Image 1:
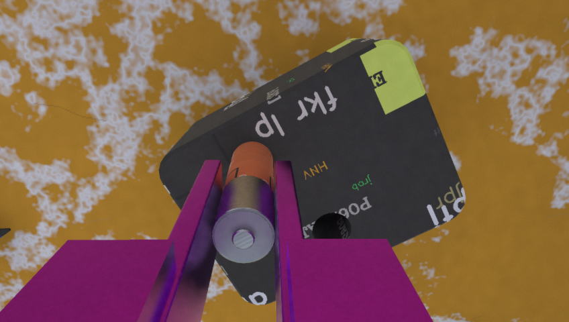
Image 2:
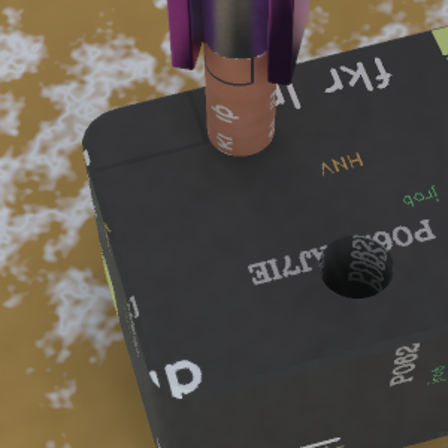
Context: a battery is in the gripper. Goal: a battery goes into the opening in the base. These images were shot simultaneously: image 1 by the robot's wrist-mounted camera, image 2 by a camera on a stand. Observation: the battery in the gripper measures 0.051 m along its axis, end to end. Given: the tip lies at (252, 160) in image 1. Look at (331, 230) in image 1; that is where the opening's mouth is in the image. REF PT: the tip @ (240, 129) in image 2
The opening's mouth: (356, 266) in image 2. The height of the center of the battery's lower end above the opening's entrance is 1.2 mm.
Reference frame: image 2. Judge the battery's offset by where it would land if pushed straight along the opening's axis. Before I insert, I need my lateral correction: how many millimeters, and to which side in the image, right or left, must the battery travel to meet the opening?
25 mm, right
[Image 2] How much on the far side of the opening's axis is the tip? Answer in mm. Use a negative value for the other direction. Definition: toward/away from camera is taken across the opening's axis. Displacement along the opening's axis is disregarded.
33
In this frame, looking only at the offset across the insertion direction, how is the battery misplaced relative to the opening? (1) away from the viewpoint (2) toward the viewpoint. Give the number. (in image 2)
1
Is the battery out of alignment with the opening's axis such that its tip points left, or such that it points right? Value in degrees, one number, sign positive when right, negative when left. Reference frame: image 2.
0
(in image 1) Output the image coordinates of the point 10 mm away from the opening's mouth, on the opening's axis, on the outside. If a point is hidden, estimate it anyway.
(336, 244)
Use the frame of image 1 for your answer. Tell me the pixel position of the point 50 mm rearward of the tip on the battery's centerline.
(243, 237)
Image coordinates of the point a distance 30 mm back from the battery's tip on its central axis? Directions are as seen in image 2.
(240, 34)
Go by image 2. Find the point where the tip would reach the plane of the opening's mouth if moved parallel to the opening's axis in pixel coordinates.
(241, 133)
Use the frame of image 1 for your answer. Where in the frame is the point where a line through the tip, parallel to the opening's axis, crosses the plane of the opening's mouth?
(252, 159)
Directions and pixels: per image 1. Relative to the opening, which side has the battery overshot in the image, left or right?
Left
